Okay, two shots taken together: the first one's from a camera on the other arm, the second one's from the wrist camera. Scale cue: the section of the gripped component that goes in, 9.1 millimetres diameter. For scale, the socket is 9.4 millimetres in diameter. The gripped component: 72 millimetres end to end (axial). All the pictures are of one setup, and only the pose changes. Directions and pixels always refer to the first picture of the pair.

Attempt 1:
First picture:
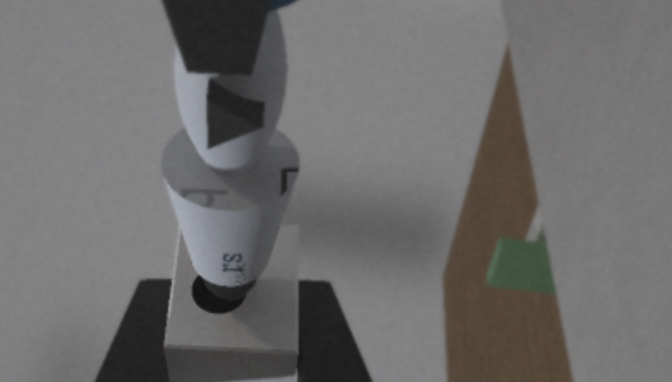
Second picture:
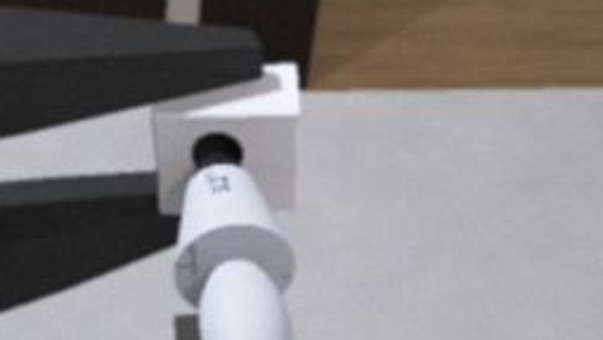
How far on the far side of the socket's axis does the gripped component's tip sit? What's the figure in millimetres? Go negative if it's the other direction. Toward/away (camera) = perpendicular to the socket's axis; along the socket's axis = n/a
-0.2
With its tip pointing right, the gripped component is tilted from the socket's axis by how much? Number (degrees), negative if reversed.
-0.8

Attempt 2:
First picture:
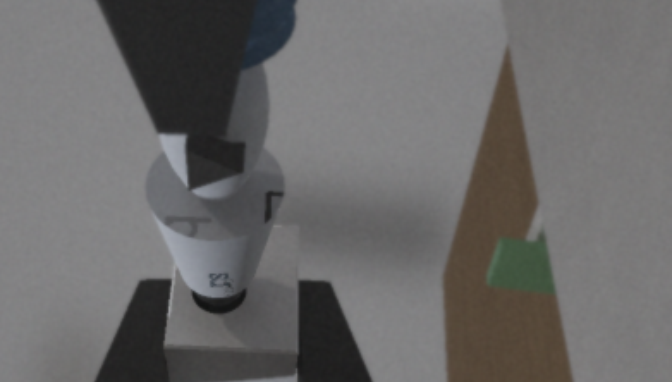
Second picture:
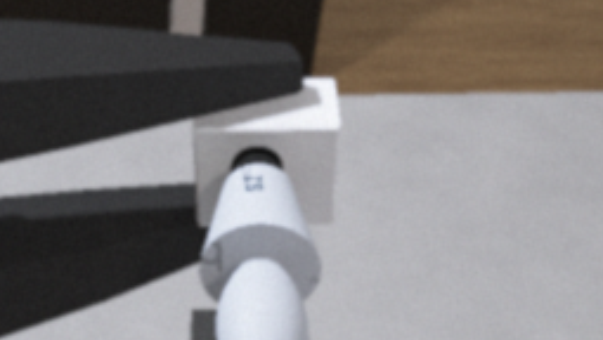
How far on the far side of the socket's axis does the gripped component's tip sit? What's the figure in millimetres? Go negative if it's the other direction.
0.1
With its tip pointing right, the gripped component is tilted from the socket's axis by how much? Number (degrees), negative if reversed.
0.0

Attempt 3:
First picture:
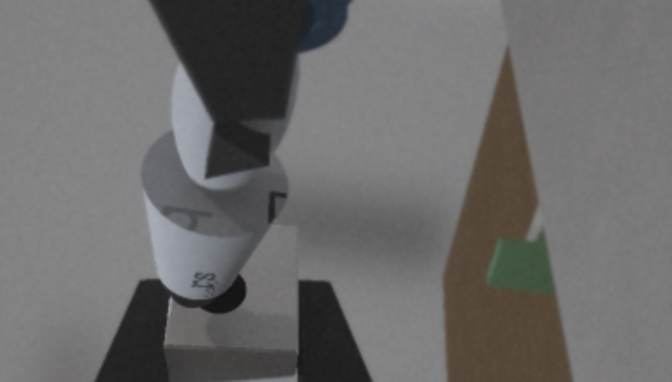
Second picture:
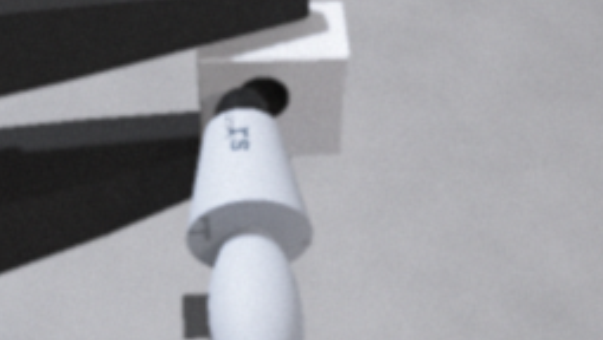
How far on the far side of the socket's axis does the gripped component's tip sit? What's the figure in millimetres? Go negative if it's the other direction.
-3.4
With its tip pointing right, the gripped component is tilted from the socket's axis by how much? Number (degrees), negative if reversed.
-9.7
